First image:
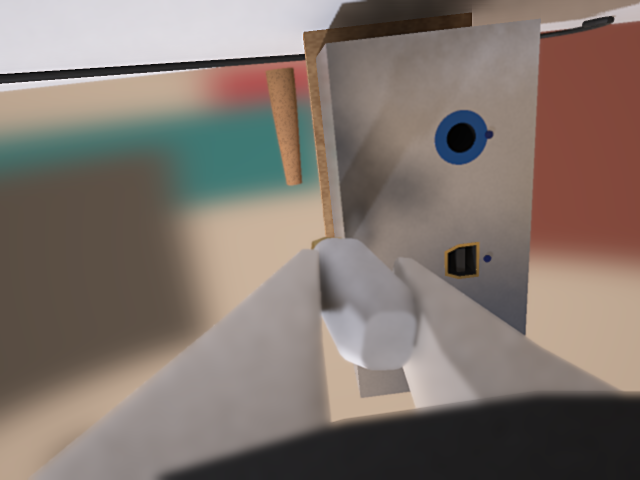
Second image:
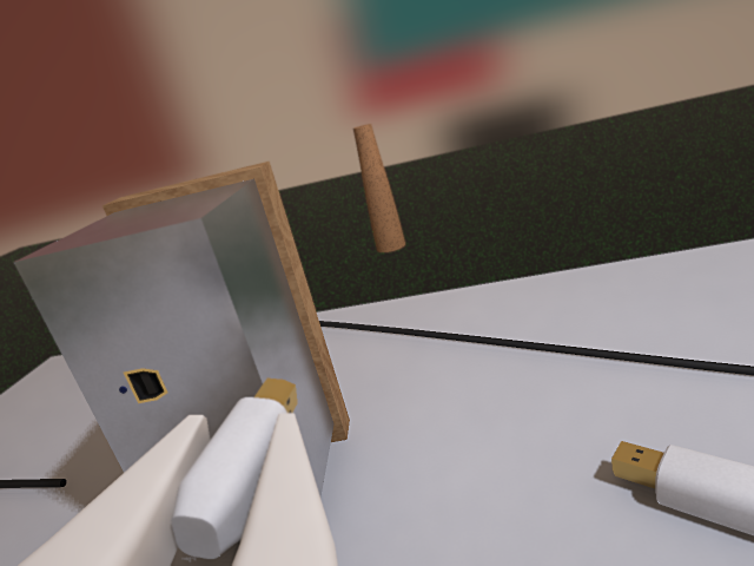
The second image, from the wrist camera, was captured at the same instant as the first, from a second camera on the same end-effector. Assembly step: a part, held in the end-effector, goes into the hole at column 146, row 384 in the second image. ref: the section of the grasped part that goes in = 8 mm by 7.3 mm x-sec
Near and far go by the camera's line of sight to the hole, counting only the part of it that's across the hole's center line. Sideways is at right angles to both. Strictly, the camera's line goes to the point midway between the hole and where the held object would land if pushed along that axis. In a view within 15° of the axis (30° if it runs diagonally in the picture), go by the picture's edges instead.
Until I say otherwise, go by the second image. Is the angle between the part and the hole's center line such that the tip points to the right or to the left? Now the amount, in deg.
Right, 6 degrees

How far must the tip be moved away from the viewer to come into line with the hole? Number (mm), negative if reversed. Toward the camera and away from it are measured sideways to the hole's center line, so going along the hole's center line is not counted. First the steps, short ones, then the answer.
The second image: tip at [283, 392], hole at [146, 384]
The first image: tip at [325, 252], hole at [461, 261]
Let g be the gap along the axis, d the offset away from the second image's camera, and s the offset to the right in the second image
s ≈ 30.3 mm
In the second image it looks -16.0 mm out along the axis: 0.66 g + 0.74 d - 0.12 s = -16.0
In the first image it looks -22.0 mm across the axis (right is positive): 0.99 d - 0.11 s = -22.0
Solving: g = 2.4 mm, d = -18.9 mm
So: +18.9

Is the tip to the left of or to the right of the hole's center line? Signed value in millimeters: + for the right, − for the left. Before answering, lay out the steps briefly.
Tip at [283, 392], hole at [146, 384]
Gap along the axis ≈ 2.4 mm
Pushed straight in, it lands at [285, 386]
Its miss has a component of 120.6 px to the right
Scale that way ≈ 3.98 px/mm
Offset = 120.6 / 3.98 = 30.3 mm
So: +30.3

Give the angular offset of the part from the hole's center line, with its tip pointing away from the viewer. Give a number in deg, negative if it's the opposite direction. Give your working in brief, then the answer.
Tip at [283, 392]
30 mm back along its center line: [229, 482]
If it were straight, that would be at [251, 479]
The difference has a component of 14.4 px away from the viewer
At about 3.99 px/mm, that's 14.4 / 3.99 = 3.6 mm
Its back end leans asin(3.6 / 30) = 7° that way, so its tip points toward the viewer
So: -7

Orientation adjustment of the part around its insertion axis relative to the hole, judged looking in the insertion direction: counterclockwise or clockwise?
counterclockwise

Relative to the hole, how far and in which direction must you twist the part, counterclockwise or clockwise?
Twist it 12° counterclockwise.
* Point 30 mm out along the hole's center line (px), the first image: [517, 318]
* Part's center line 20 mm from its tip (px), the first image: [347, 283]
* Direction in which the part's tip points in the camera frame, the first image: [-0.22, -0.29, 0.93]
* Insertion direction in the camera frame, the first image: [-0.06, -0.32, 0.95]
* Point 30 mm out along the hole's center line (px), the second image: [80, 467]
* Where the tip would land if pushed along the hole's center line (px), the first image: [324, 249]

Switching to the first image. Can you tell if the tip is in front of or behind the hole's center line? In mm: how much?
In front, 22.2 mm
